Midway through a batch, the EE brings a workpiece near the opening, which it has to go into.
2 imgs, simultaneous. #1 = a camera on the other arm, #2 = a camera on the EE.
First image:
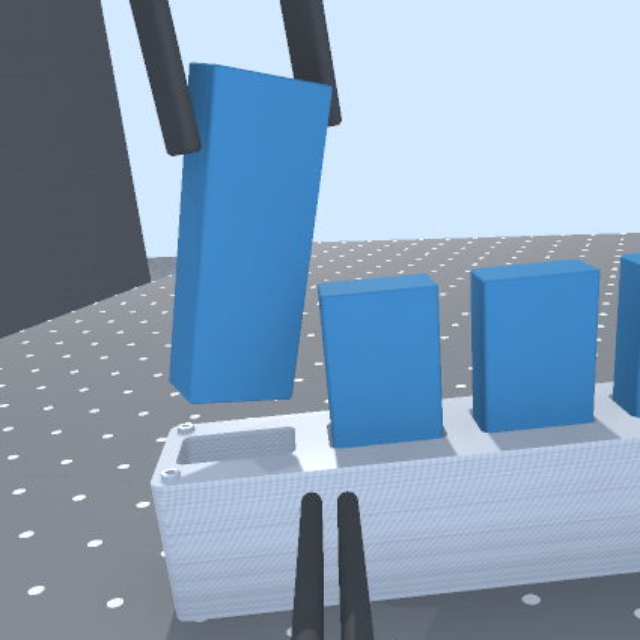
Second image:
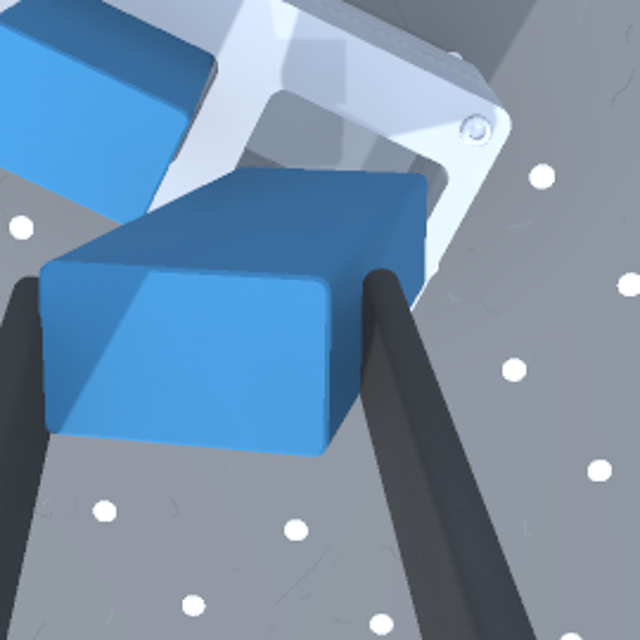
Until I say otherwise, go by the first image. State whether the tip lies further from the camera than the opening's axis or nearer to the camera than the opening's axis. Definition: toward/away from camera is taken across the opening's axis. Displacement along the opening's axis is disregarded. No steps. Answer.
Further
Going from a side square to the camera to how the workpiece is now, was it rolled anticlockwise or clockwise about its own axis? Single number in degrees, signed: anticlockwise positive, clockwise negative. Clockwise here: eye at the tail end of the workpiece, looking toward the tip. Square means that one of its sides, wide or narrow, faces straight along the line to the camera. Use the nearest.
+24.3
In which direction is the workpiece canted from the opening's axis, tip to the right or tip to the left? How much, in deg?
13.0° left
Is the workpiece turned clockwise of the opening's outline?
No.
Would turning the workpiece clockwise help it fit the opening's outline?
Yes.
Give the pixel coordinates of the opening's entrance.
(237,444)
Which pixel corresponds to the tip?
(230,390)
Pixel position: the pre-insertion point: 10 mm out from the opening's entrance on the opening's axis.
(233,414)
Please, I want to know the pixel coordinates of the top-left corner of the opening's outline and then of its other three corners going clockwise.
(183,437), (295,425), (295,453), (174,465)
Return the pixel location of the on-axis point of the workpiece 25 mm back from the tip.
(238,309)
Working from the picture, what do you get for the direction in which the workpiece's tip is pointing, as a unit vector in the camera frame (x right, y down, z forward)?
[-0.15, 0.91, 0.39]
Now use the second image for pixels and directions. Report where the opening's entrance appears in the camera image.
(337,182)
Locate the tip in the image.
(328,227)
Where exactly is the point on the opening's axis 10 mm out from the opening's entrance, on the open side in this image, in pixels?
(338,197)
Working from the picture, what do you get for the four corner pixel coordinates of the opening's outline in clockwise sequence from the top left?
(275,84), (454,170), (396,278), (221,194)
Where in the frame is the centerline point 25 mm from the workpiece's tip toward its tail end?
(298,254)
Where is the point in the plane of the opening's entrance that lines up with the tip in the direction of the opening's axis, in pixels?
(327,202)
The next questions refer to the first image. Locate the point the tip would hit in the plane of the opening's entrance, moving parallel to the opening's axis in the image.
(238,439)
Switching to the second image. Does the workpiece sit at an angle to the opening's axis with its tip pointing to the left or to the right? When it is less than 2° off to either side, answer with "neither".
Right
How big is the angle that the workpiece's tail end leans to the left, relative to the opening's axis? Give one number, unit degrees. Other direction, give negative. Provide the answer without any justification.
+11.5
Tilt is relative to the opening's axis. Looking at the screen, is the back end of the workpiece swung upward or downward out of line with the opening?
upward
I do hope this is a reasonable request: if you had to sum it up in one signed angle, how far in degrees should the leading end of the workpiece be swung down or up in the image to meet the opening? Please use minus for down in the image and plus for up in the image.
+6.5°
